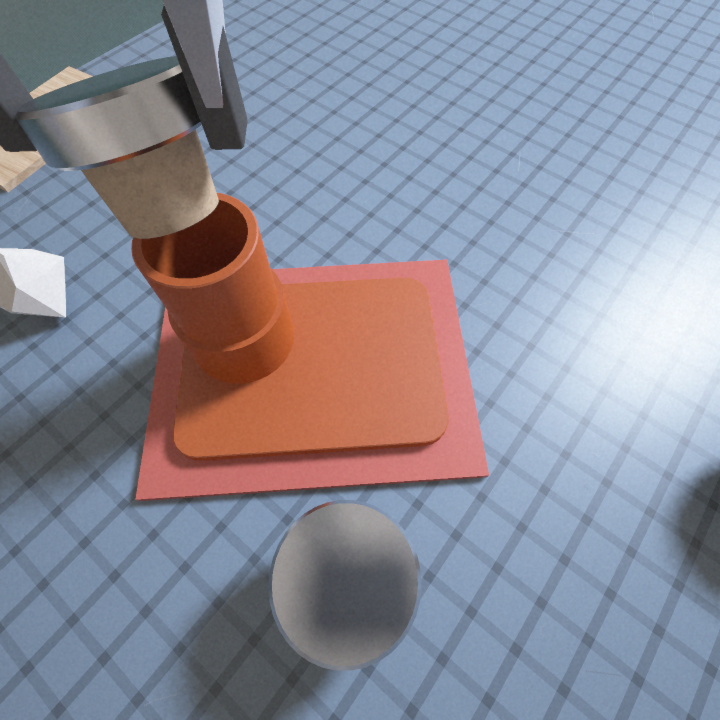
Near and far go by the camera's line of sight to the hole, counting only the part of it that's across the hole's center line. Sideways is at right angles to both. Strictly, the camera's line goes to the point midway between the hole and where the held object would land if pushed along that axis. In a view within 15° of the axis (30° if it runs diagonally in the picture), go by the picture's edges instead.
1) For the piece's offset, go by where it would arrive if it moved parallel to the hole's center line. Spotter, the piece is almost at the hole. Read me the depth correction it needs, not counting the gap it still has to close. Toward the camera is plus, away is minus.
+5 mm

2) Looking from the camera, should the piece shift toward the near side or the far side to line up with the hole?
Near side

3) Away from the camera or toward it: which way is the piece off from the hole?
away

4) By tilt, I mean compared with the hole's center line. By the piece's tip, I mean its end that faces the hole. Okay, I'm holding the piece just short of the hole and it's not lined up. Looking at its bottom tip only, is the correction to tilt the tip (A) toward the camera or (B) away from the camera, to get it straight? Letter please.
B

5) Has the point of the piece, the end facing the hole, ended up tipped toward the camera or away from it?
Toward the camera

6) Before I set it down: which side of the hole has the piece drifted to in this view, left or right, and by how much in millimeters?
Left, 2 millimeters

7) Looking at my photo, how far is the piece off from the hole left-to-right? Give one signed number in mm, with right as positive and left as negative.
-2 mm

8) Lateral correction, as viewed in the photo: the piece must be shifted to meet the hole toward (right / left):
Right
